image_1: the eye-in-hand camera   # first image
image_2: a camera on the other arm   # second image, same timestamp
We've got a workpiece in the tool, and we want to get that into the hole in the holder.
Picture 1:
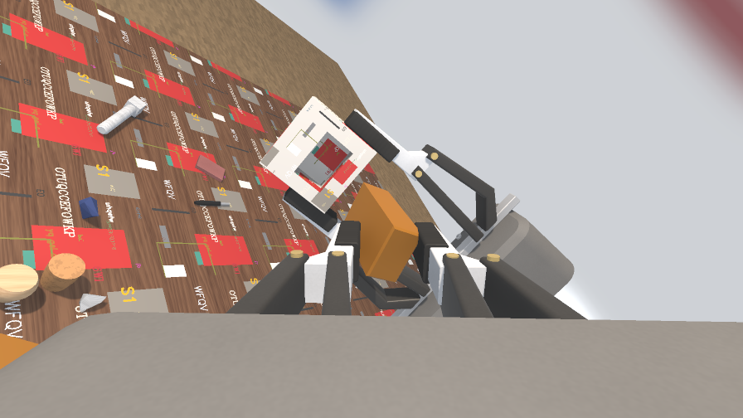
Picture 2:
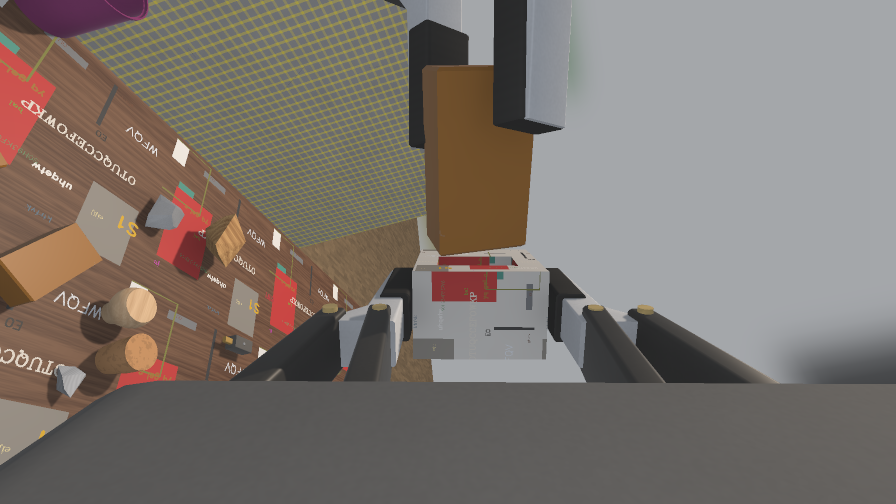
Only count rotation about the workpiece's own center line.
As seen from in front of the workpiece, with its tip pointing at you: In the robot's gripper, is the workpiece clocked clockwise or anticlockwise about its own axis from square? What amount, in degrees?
Anticlockwise, 26 degrees
